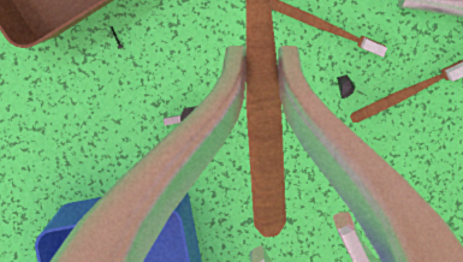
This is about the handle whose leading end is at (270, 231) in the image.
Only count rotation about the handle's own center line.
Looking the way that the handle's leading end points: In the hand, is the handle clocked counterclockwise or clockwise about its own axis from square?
counterclockwise
